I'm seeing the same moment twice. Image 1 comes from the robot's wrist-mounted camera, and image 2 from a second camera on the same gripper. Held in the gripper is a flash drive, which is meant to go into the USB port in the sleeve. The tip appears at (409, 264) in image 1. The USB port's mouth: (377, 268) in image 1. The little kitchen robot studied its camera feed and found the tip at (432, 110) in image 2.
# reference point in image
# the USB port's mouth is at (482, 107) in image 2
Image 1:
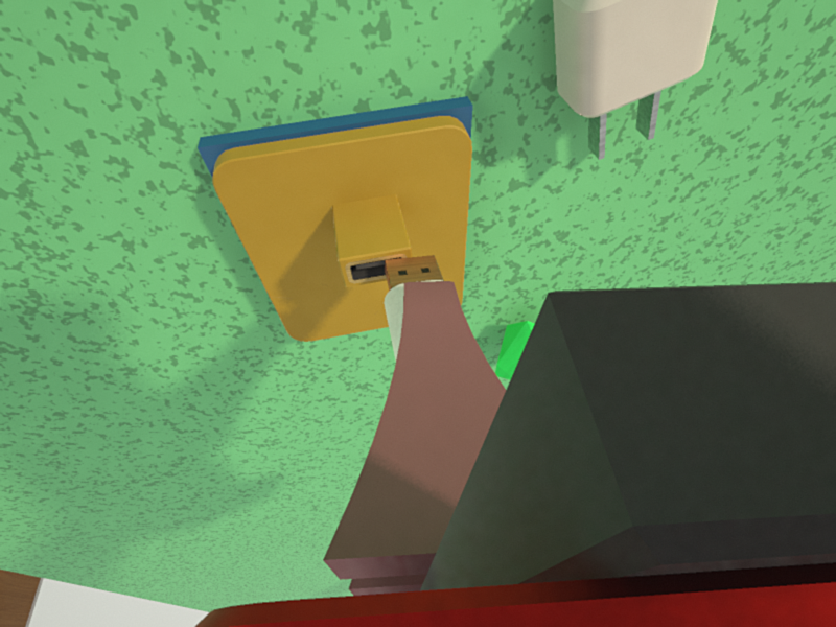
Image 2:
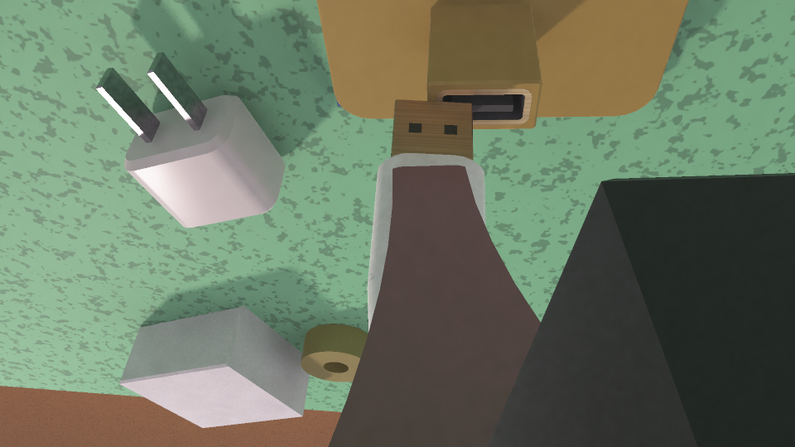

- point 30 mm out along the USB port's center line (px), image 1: (397, 376)
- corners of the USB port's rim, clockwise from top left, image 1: (349, 265), (402, 256), (404, 271), (353, 280)
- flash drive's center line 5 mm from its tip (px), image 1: (413, 277)
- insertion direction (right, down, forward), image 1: [-0.18, -0.78, 0.61]
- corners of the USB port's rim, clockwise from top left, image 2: (442, 95), (525, 94), (522, 119), (442, 120)
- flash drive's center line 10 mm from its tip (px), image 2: (431, 161)
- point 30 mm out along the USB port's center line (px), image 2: (489, 265)
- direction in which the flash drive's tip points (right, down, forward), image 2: [0.05, -0.86, 0.51]
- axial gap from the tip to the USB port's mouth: 0.5 mm
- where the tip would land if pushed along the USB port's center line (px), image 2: (433, 108)
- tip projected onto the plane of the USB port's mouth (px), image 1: (409, 263)
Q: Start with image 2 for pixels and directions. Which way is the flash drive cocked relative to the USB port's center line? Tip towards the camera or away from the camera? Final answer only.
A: towards
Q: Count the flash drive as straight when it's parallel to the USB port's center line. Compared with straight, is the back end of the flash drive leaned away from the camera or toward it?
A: Away from the camera
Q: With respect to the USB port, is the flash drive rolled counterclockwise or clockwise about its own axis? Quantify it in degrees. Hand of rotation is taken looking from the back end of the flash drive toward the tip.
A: 5° clockwise
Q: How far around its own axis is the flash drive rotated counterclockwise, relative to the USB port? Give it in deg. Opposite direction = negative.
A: -5
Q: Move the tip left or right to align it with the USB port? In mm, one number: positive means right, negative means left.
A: 7.8
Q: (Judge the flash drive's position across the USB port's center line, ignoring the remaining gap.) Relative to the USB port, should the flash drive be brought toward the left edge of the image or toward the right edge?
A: It should be brought toward the right edge.
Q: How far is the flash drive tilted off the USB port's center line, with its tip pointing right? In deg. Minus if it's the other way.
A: 0
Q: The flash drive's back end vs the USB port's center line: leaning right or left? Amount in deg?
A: 0°
